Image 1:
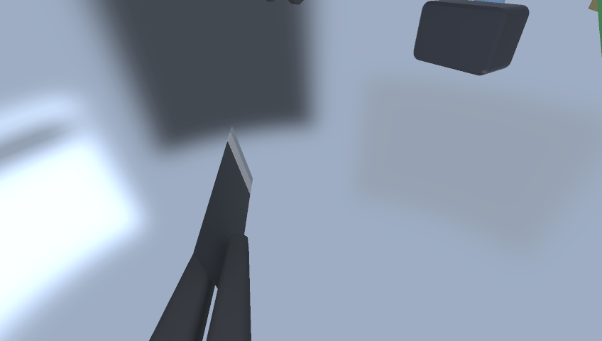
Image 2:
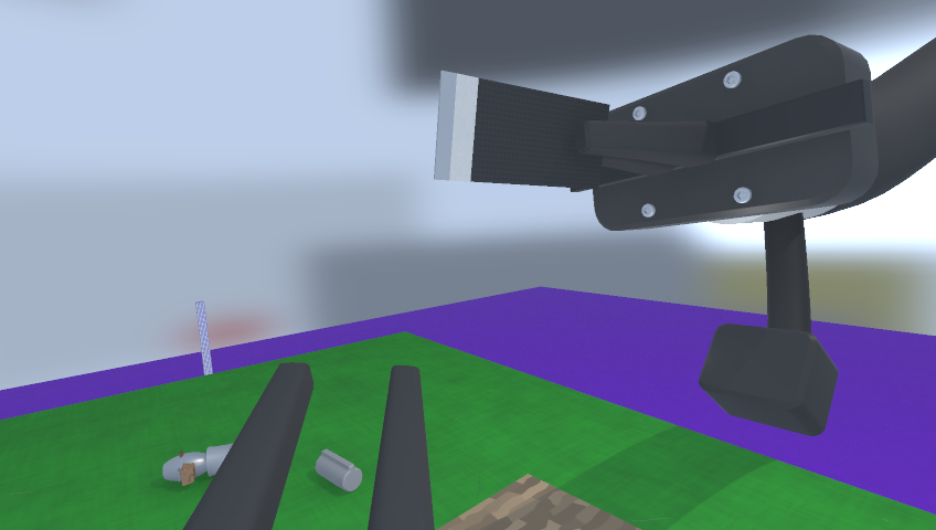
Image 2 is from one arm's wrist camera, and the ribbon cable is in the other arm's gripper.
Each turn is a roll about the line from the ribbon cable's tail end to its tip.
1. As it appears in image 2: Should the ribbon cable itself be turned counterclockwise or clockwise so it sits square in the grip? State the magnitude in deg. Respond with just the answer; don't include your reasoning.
Counterclockwise, 15.1 deg
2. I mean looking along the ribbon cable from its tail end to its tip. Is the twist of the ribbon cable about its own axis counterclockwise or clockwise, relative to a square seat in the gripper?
Counterclockwise
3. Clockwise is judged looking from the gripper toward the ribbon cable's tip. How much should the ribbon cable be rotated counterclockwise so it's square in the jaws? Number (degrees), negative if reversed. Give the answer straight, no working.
-15.1
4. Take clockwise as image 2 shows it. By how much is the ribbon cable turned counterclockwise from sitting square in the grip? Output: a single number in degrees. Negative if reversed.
-15.1
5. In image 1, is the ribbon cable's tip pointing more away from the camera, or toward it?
Away
